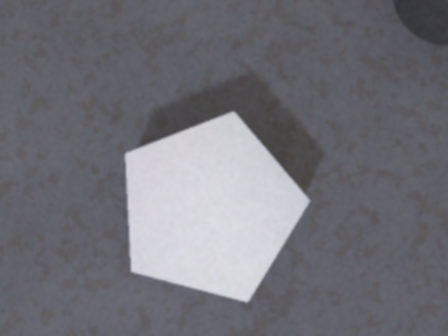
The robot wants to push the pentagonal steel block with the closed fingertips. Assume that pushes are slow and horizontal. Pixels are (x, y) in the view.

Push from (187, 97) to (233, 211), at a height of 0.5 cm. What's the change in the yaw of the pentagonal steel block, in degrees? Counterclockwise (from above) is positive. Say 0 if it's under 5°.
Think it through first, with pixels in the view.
In the view, it goes mostly down.
The center of mass is at (208, 209).
The push's line passes right of the center of mass.
Pushing down, right of the center of mass, turns it clockwise.
Answer: -40
